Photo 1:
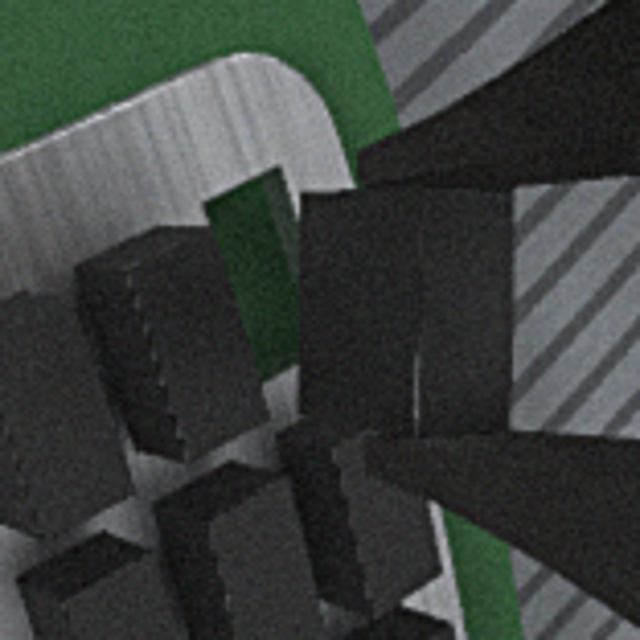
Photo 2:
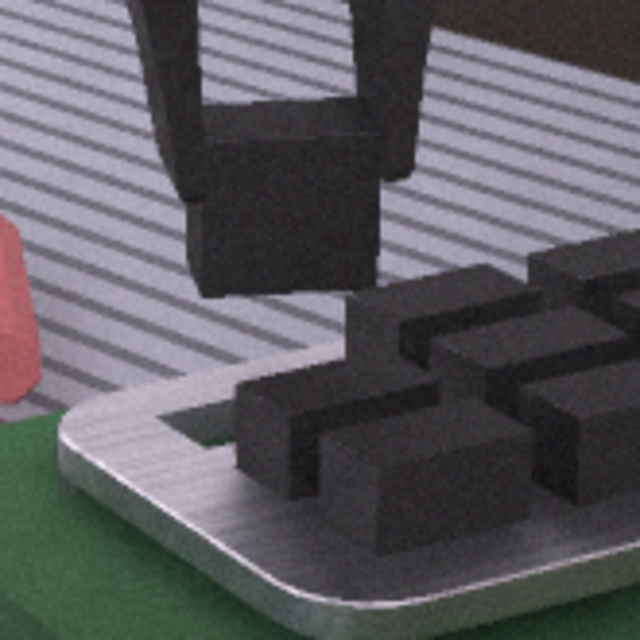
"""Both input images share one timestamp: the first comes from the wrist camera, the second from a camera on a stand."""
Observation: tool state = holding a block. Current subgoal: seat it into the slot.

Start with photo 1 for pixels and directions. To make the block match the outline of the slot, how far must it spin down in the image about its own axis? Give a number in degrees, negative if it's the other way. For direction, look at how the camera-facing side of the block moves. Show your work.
Across its leading end, its midline runs from x=342, y=411 to x=344, y=193
Matched to the slot, that would run from x=374, y=401 to x=312, y=200
So it's rolled about 22° up in the image
Answer: 22
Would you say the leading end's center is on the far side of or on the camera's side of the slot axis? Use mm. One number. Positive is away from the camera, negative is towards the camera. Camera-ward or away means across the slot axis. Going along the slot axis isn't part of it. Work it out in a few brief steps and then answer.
Photo 1: leading end at x=345, y=302, slot at x=271, y=274
Photo 2: leading end at x=280, y=274, slot at x=255, y=415
Let g be the gap along the axis, d the offset away from photo 1's camera, and s the offset downward in photo 1
s ≈ 2.7 mm
In photo 1 it looks 8.5 mm out along the axis: 0.58 g + 0.81 d - 0.01 s = 8.5
In photo 2 it looks 18.5 mm out along the axis: 0.92 g + 0.38 d + 0.05 s = 18.5
Solving: g = 22.2 mm, d = -5.3 mm
Answer: -5.3
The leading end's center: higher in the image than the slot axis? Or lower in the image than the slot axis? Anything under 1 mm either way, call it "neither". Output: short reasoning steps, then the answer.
Leading end at x=345, y=302, slot at x=271, y=274
Gap along the axis ≈ 22.2 mm
Pushed straight in, it lands at x=235, y=294
Its miss has a component of 22.0 px down in the image
Scale that way ≈ 8.29 px/mm
Offset = 22.0 / 8.29 = 2.7 mm
Answer: lower
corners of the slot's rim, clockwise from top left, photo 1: x=201, y=202, x=280, y=163, x=335, y=343, x=259, y=386
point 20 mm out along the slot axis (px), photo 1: x=370, y=279
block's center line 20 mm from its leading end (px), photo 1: x=454, y=311
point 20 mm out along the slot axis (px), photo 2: x=255, y=276
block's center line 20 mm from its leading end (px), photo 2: x=283, y=135
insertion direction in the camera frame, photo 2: [0.04, 0.96, 0.29]
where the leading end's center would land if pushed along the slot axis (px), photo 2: x=280, y=430
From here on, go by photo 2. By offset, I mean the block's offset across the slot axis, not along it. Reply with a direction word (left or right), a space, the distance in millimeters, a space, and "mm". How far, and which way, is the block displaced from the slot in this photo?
right 3.4 mm
